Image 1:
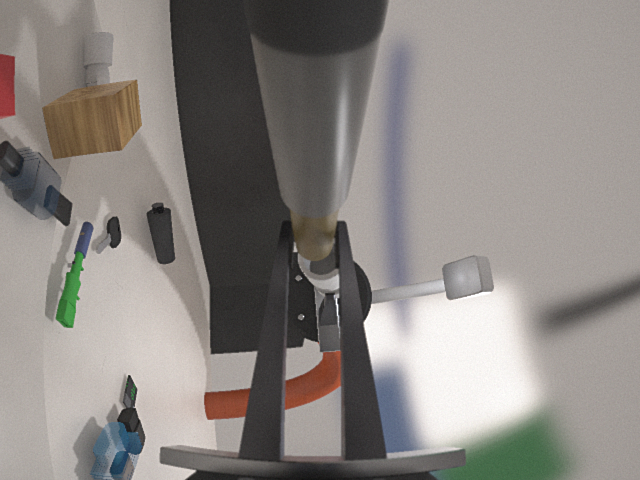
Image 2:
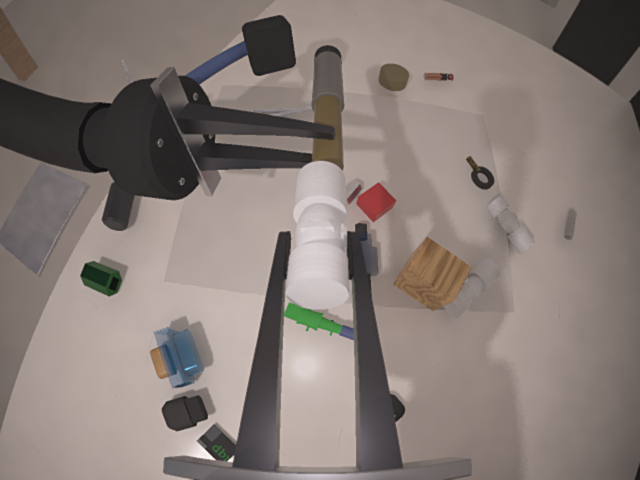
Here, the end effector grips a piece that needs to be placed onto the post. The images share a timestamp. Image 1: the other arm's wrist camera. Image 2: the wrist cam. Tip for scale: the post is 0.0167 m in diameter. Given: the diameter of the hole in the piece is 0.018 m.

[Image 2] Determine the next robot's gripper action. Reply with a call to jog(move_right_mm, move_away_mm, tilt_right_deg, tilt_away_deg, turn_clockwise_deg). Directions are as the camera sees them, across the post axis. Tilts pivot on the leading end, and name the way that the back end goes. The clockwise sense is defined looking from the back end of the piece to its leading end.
jog(3.1, 3.4, 0, 8, 0)
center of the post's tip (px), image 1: (314, 243)
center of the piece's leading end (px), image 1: (321, 256)
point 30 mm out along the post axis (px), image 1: (313, 260)
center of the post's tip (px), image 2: (327, 166)
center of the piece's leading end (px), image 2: (321, 179)
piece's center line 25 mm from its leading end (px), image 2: (320, 216)
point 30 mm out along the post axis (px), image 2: (327, 213)
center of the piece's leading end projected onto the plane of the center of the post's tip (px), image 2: (321, 162)
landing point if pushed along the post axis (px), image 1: (322, 249)
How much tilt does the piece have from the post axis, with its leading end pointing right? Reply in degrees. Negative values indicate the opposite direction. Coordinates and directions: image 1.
-8
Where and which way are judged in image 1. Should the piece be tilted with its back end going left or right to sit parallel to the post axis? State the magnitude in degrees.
8° left
